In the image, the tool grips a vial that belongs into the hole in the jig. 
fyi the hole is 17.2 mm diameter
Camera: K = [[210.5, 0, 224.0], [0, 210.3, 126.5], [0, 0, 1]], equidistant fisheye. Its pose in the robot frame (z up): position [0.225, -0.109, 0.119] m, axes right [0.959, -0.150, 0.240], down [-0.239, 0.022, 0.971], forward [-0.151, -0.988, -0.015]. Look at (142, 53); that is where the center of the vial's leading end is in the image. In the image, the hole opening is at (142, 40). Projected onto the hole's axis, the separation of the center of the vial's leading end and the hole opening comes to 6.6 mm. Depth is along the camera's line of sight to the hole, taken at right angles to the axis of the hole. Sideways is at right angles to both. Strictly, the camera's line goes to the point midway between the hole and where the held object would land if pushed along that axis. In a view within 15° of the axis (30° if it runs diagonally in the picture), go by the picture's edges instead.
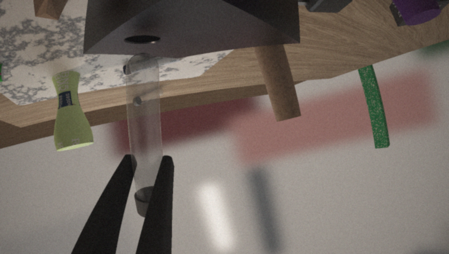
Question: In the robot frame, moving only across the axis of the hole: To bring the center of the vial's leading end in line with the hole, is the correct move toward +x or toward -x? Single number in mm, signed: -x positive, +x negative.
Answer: 0.0
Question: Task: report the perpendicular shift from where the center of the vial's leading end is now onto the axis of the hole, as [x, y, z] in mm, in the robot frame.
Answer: [0.0, 0.2, 0.0]
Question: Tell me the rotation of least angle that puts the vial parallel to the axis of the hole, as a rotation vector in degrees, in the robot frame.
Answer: [0, 0, 0]
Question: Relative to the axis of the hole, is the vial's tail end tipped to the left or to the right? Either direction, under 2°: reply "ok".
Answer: ok
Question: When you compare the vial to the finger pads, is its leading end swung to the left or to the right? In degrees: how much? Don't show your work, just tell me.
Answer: Left, 0.1°
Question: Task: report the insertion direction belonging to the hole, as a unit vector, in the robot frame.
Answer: [0.26, 0.16, -0.95]
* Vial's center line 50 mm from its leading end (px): (146, 155)
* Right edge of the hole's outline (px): (160, 39)
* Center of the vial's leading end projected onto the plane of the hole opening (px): (142, 40)
